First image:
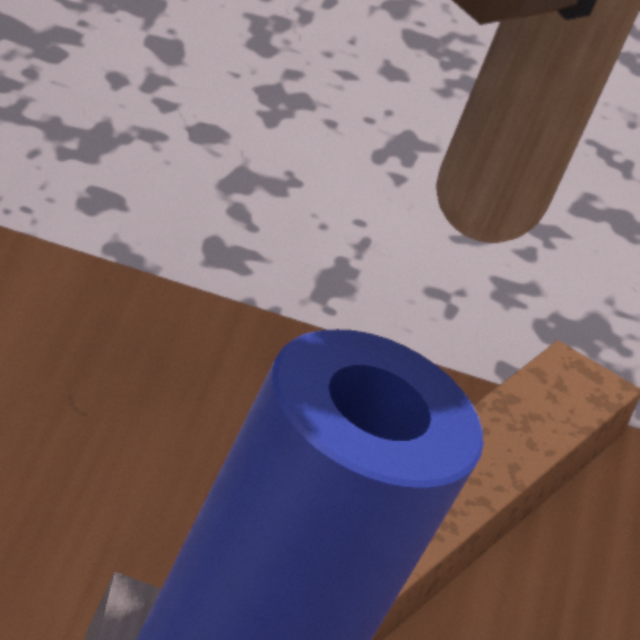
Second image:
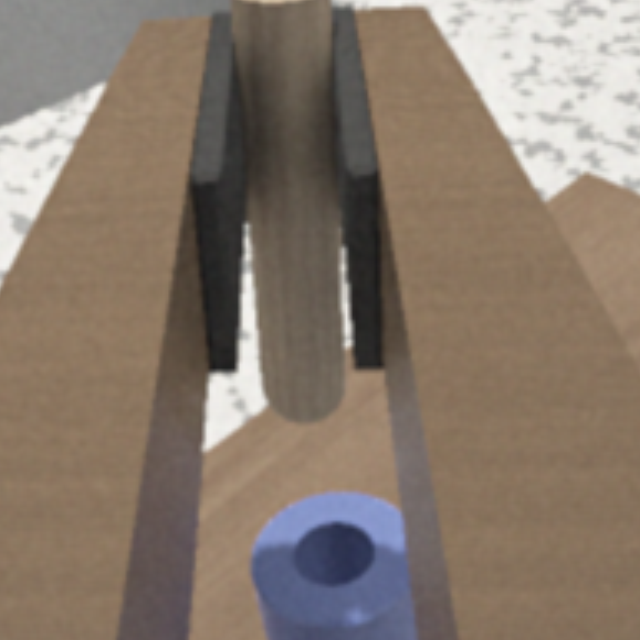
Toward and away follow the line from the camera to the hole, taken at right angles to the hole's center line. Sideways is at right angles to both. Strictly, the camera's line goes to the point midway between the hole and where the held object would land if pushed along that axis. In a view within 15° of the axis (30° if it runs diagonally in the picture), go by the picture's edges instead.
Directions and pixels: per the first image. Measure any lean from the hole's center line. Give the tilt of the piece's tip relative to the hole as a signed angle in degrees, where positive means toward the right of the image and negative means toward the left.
+4°
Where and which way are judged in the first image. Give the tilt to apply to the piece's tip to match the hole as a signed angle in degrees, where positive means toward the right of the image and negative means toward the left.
-4°
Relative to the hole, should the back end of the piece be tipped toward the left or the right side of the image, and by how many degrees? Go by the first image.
Toward the right side, 4 degrees
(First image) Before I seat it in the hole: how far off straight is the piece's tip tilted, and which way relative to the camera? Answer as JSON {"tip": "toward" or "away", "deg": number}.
{"tip": "away", "deg": 5}
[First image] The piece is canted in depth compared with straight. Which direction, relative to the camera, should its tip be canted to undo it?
Toward the camera
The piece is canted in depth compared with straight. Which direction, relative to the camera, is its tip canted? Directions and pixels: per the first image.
Away from the camera
